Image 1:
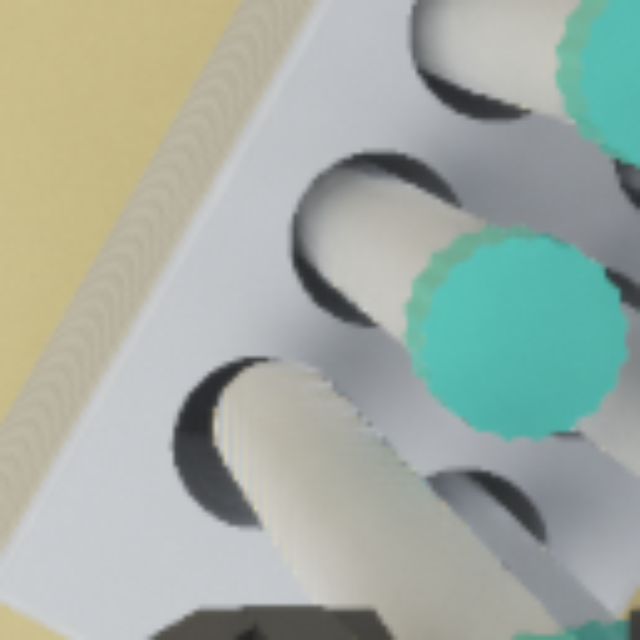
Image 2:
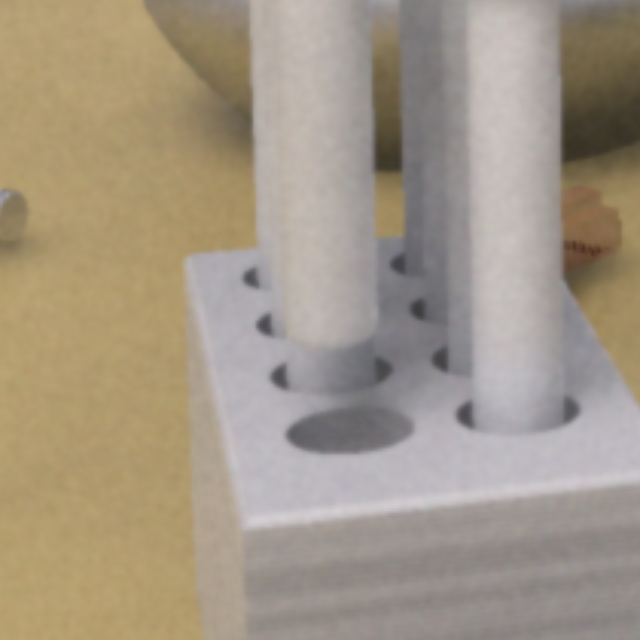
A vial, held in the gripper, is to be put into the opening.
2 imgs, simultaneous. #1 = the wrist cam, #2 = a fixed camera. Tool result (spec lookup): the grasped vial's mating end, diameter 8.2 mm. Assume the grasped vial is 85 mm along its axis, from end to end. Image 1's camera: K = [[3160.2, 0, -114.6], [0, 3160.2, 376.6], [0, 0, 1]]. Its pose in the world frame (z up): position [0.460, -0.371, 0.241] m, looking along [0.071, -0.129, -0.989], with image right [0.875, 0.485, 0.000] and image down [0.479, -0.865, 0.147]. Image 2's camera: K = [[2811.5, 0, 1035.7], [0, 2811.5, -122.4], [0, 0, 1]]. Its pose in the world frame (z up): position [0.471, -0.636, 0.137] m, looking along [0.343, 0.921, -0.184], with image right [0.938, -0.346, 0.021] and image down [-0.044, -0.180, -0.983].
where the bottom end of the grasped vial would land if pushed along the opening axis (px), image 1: (262, 401)
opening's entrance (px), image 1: (259, 443)
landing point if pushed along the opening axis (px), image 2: (333, 422)
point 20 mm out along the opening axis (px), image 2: (345, 218)
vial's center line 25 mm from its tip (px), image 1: (334, 496)
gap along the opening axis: 0.0084 m
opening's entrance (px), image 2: (350, 430)
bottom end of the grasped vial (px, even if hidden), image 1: (278, 422)
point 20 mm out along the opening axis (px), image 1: (299, 500)
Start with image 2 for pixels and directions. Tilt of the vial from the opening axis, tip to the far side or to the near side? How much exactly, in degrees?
0.0°
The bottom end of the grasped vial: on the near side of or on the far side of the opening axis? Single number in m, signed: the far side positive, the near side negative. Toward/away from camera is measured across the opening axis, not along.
0.0023
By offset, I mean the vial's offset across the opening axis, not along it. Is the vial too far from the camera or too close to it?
Too far from the camera, by 2.3 mm.
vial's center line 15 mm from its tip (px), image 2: (327, 175)
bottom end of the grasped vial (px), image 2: (331, 334)
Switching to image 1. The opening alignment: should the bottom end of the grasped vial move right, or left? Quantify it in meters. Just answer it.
left, 0.0001 m
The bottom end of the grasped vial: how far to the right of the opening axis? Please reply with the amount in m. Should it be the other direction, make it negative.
0.0001
